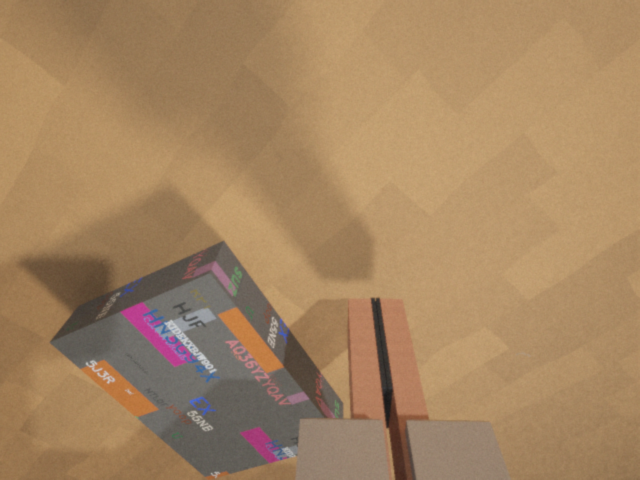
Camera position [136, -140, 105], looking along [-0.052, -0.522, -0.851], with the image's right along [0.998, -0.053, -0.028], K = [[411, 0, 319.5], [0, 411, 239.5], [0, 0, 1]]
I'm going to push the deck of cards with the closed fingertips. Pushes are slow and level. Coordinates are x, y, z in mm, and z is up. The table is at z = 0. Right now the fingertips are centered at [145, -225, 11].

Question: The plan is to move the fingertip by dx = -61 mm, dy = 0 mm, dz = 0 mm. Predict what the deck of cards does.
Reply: It slides, and turns counterclockwise by about 35° (seen from above).
